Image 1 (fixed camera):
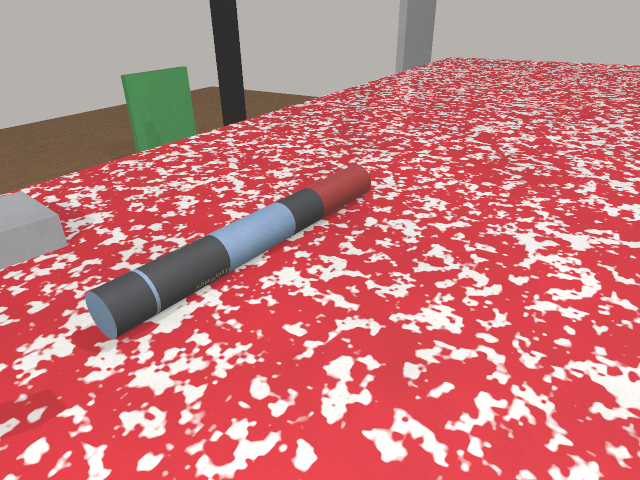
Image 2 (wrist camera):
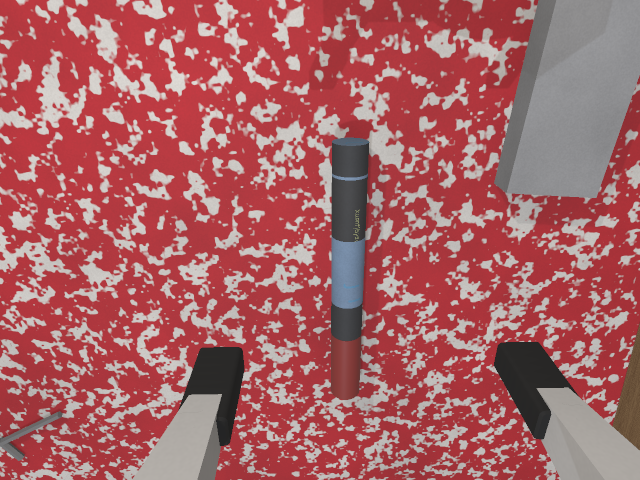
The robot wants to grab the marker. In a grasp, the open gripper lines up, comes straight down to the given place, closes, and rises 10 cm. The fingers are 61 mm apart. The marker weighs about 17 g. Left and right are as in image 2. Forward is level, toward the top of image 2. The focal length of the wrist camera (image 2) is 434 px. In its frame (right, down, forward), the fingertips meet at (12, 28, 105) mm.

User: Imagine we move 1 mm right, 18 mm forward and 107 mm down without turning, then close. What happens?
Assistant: It's held firmly, and lifts cleanly.
